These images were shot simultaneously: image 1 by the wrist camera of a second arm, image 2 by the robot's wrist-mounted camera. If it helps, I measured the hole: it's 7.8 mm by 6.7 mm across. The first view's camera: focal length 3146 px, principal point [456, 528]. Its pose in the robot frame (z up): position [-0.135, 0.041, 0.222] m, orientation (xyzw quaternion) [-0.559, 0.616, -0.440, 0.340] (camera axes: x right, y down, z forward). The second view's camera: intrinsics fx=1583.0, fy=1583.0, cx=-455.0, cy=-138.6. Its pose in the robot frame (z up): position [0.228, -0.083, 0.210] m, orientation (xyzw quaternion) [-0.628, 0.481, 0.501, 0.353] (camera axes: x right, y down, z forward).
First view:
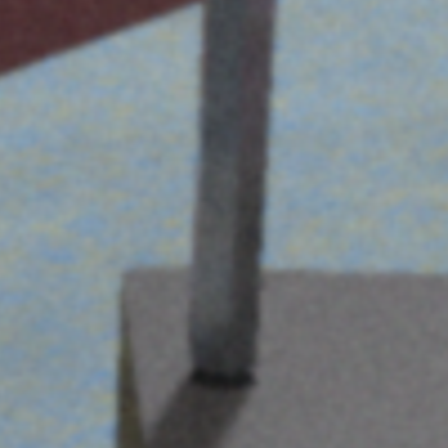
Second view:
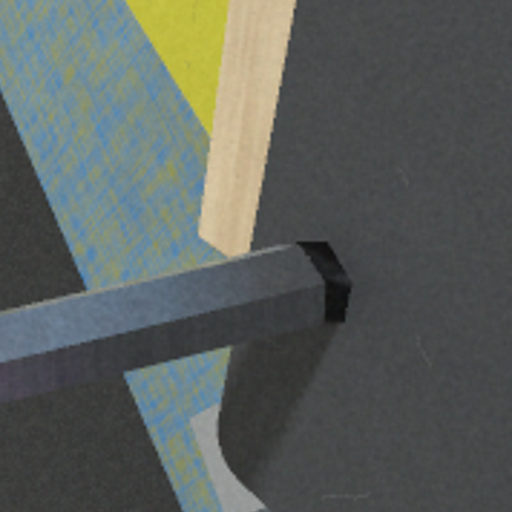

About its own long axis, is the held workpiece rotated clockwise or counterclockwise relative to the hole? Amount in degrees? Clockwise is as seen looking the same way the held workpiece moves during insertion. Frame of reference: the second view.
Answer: Counterclockwise, 3°

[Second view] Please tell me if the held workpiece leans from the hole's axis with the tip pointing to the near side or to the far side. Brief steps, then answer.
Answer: Tip at [302, 282]
20 mm back along its center line: [90, 334]
If it were straight, that would be at [94, 308]
The difference has a component of 11.0 px to the far side
At about 6.66 px/mm, that's 11.0 / 6.66 = 1.7 mm
Its back end leans asin(1.7 / 20) = 5° that way, so its tip points to the near side
Answer: Near side

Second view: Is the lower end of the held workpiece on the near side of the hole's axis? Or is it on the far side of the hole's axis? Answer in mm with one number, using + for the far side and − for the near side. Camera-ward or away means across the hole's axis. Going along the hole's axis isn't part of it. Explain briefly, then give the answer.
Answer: The second view: tip at [302, 282], hole at [319, 282]
The first view: tip at [221, 362], hole at [222, 377]
Let g be the gap along the axis, d the offset away from the second view's camera, and s the offset downward in the second view
s ≈ -0.1 mm
In the second view it looks 1.3 mm out along the axis: 0.78 g + 0.62 d = 1.3
In the first view it looks 1.5 mm out along the axis: 0.94 g - 0.23 d - 0.26 s = 1.5
Solving: g = 1.6 mm, d = 0.1 mm
Answer: 0.1

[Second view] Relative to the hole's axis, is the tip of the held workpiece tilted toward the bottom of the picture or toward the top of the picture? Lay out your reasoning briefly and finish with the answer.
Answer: Tip at [302, 282]
20 mm back along its center line: [90, 334]
If it were straight, that would be at [94, 308]
The difference has a component of 25.3 px toward the bottom of the picture
At about 12.94 px/mm, that's 25.3 / 12.94 = 2.0 mm
Its back end leans asin(2.0 / 20) = 6° that way, so its tip points toward the top of the picture
Answer: Up
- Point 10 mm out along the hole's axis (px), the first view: [226, 281]
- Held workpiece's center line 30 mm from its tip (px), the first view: [236, 77]
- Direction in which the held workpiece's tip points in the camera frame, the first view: [-0.08, 0.86, 0.50]
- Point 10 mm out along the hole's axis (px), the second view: [218, 294]
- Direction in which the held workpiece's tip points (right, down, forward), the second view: [0.97, -0.16, 0.20]
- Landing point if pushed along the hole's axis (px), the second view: [319, 280]
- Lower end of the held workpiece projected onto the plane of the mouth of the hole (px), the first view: [221, 377]
